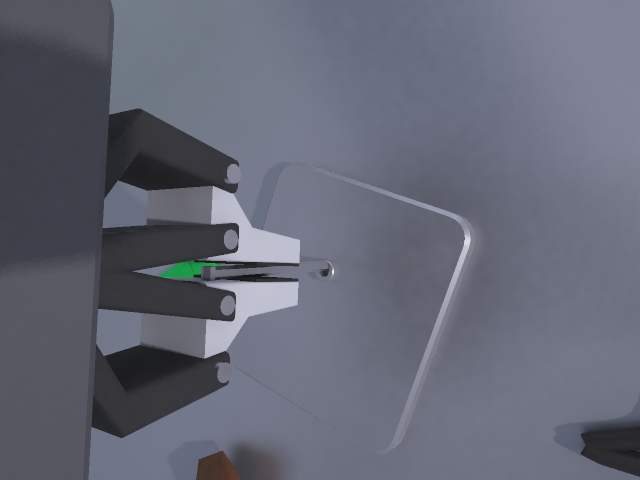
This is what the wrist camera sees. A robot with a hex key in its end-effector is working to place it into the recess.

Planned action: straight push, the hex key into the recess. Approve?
No. Roll the hex key 19.0 degrees clockwise, as seen from its tail end. Move the hex key 1.8 mm down in the image and 0.7 mm away from the camera. Then slide it straight in.
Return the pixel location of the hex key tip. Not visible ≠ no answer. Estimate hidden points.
(324, 265)
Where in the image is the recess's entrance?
(323, 271)
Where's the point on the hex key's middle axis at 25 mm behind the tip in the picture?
(285, 268)
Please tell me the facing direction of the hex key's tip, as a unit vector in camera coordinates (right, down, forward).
[0.48, 0.01, 0.88]
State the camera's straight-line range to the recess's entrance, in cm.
18.3 cm
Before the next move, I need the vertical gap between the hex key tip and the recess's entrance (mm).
0.7
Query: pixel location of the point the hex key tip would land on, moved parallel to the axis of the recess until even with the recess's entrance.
(325, 265)
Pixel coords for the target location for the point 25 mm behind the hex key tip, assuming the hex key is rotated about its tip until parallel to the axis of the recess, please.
(283, 267)
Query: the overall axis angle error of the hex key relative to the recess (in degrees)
2.0
